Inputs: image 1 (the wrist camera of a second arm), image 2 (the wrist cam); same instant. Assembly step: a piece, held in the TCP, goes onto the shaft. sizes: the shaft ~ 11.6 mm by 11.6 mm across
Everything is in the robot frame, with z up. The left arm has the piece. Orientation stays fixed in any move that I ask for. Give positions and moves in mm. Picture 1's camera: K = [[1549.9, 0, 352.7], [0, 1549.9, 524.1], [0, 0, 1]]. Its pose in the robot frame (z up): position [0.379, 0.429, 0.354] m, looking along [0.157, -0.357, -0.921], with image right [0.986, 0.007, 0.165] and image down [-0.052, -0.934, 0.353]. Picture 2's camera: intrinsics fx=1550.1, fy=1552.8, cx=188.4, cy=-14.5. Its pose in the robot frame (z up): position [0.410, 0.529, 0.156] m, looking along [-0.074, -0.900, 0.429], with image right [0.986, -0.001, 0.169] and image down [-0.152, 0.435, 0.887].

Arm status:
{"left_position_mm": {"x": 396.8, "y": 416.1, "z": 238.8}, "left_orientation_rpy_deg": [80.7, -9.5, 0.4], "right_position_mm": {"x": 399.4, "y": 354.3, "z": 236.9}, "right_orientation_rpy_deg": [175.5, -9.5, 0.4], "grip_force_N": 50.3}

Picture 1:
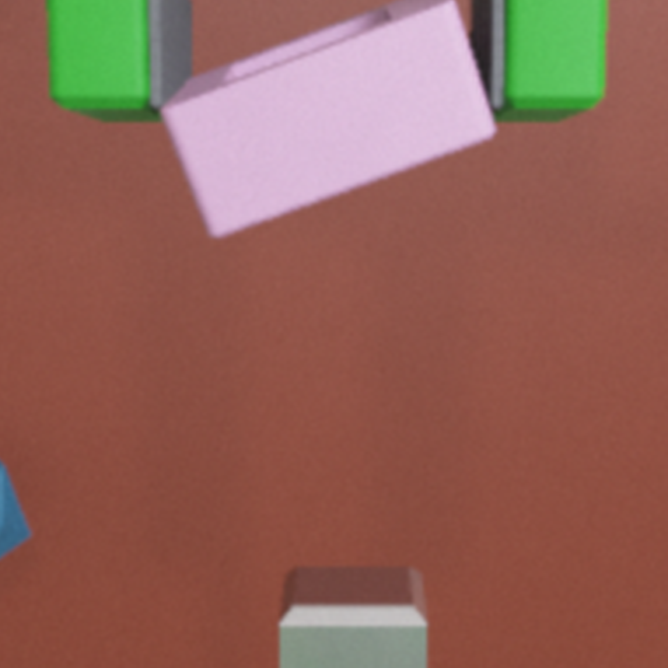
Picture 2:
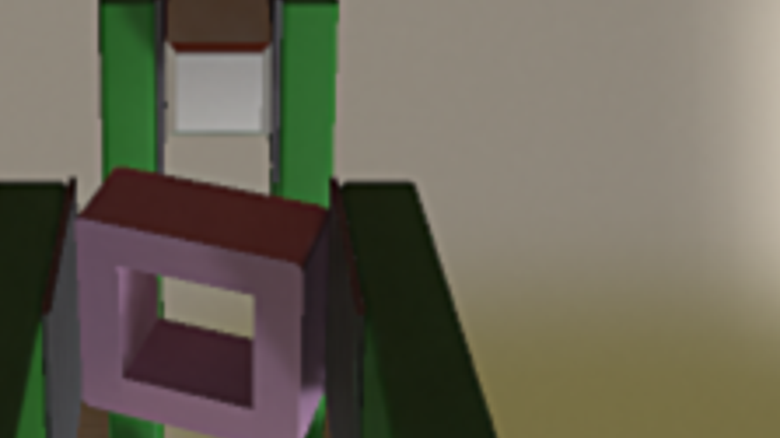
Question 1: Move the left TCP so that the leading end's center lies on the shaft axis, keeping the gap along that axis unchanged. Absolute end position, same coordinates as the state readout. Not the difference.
{"x": 397.3, "y": 416.0, "z": 237.3}

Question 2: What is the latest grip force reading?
50.3 N
